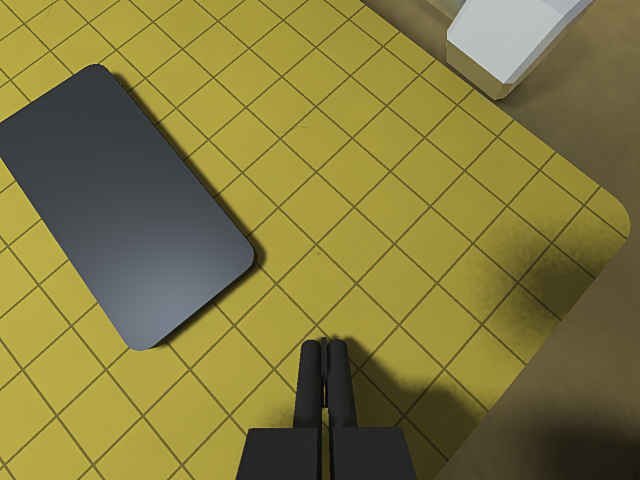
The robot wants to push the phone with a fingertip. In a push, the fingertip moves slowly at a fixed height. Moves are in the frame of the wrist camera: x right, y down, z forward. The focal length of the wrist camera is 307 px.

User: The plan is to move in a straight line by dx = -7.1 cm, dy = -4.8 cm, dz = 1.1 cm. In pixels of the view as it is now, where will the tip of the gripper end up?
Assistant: (174, 243)

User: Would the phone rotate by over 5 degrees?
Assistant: No
